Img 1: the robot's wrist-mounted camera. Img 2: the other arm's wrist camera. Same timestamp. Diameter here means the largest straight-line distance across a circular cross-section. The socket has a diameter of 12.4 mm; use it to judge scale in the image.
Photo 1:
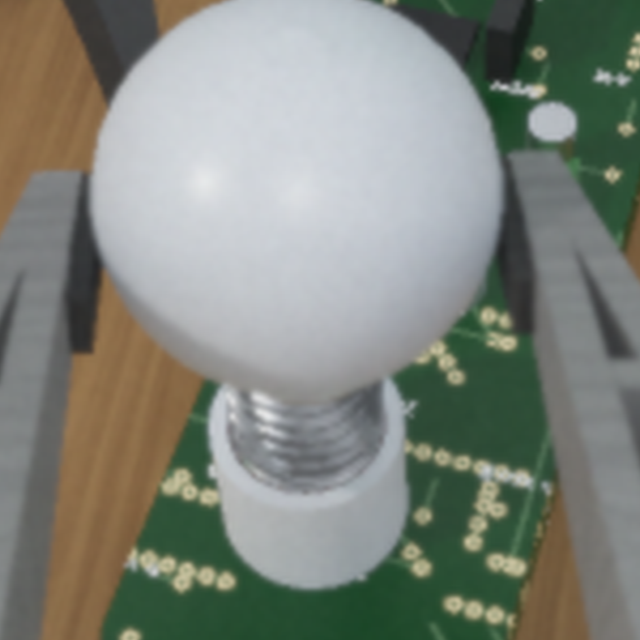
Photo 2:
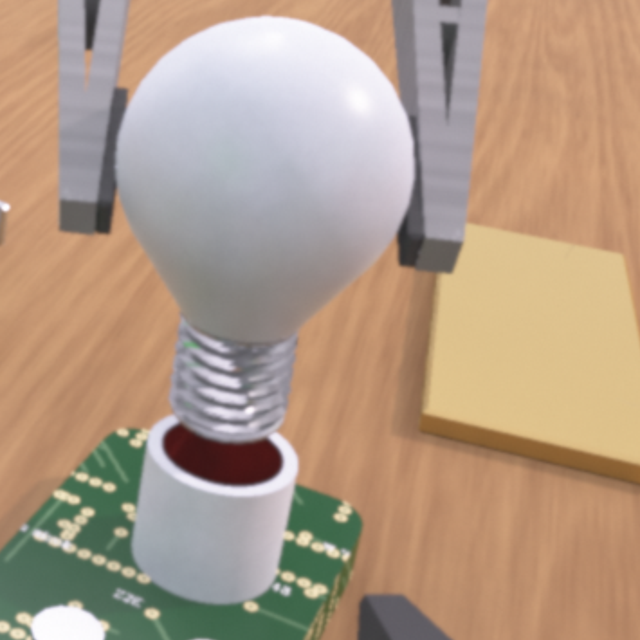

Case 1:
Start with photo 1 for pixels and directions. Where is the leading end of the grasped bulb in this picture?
x=306, y=429
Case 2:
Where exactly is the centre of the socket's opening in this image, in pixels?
x=306, y=422
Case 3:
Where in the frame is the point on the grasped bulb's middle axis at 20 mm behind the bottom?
x=299, y=264
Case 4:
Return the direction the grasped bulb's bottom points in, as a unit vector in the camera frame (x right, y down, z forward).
[0.01, 0.69, 0.73]
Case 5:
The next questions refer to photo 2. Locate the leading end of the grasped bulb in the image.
x=226, y=410
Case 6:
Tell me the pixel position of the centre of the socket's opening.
x=222, y=451
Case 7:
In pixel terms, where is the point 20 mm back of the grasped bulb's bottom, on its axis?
x=251, y=237
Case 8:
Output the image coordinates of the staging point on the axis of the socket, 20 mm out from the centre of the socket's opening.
x=254, y=274
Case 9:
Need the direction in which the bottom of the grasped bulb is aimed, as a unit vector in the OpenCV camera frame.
[-0.04, 0.89, 0.45]
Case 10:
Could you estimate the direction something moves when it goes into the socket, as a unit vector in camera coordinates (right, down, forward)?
[-0.08, 0.91, 0.40]
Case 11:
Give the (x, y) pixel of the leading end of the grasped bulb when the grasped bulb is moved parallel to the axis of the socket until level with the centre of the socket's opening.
x=221, y=437
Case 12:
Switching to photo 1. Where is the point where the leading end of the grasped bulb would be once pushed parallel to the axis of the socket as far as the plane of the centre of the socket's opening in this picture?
x=308, y=450
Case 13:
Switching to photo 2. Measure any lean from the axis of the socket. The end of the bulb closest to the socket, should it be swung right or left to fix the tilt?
It should be swung left.
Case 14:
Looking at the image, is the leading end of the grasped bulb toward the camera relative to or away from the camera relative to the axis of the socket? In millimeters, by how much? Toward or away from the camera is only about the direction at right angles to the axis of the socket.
2.5 mm away
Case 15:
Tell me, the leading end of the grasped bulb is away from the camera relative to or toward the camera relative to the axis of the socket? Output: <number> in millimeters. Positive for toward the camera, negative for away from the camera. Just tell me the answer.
-2.5
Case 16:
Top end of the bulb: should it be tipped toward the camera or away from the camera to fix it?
away
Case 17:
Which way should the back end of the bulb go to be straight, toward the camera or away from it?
Away from the camera, by 4°.
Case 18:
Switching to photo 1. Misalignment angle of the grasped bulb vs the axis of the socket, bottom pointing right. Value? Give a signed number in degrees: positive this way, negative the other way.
-2
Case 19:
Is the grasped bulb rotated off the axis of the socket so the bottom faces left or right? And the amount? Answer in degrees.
2° left
